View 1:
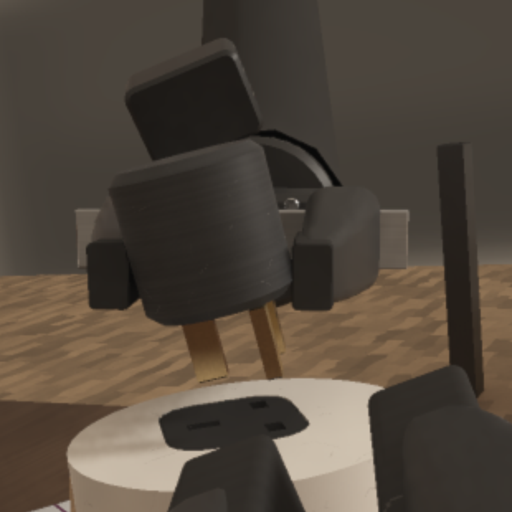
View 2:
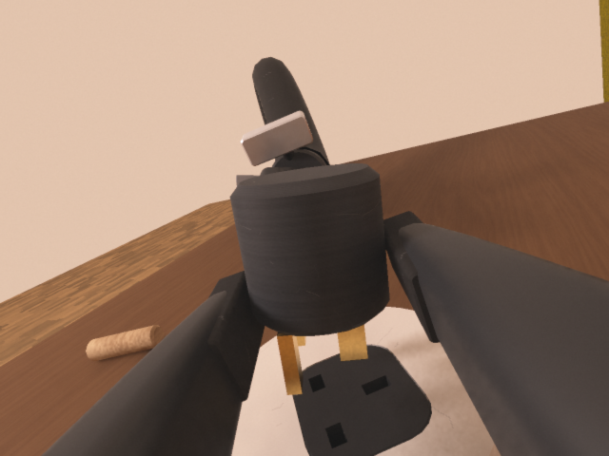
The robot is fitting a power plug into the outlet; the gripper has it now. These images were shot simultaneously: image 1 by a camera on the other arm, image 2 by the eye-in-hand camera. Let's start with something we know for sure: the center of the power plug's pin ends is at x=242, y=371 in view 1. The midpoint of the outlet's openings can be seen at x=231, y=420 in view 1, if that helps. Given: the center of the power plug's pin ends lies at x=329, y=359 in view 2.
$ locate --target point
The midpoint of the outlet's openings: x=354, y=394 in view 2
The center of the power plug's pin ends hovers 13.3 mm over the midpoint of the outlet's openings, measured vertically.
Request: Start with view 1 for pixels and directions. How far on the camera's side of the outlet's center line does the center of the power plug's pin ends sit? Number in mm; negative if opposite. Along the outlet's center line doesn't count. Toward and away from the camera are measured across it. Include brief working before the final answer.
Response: View 1: tip at x=242, y=371, outlet at x=231, y=420
View 2: tip at x=329, y=359, outlet at x=354, y=394
Let g be the gap along the axis, d the offset away from view 1's camera, and s the offset to the right in view 1
s ≈ 4.2 mm
In view 1 it looks 12.2 mm out along the axis: 0.96 g + 0.29 d = 12.2
In view 2 it looks 11.0 mm out along the axis: 0.74 g - 0.68 d + 0.01 s = 11.0
Solving: g = 13.2 mm, d = -1.7 mm
=> 1.7
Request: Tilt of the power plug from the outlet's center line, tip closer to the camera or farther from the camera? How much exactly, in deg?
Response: Farther, 1°
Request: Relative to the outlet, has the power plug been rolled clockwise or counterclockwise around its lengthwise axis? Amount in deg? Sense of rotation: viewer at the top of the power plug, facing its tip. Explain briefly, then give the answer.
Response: Across its tip, its midline runs from x=199, y=381 to x=284, y=361
Matched to the outlet, that would run from x=199, y=384 to x=283, y=359
So it's rolled about 15° clockwise
=> Clockwise, 15°
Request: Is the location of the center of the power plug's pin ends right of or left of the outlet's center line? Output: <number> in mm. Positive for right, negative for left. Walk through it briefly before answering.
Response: Tip at x=242, y=371, outlet at x=231, y=420
Gap along the axis ≈ 13.3 mm
Pushed straight in, it lands at x=247, y=420
Its miss has a component of 15.8 px right
Scale that way ≈ 3.8 px/mm
Offset = 15.8 / 3.8 = 4.2 mm
=> 4.2
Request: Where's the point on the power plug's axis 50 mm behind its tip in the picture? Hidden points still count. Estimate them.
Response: x=190, y=182
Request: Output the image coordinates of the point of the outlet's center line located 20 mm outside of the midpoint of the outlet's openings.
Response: x=223, y=347
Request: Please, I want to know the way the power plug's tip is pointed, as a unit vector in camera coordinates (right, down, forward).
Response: [0.24, 0.93, 0.26]
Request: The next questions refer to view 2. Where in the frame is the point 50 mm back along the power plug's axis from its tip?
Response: x=306, y=198
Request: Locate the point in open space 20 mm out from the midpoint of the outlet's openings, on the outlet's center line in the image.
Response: x=337, y=340
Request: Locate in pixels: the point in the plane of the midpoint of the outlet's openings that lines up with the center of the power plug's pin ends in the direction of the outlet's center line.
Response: x=340, y=394
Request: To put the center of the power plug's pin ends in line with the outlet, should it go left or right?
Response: Right
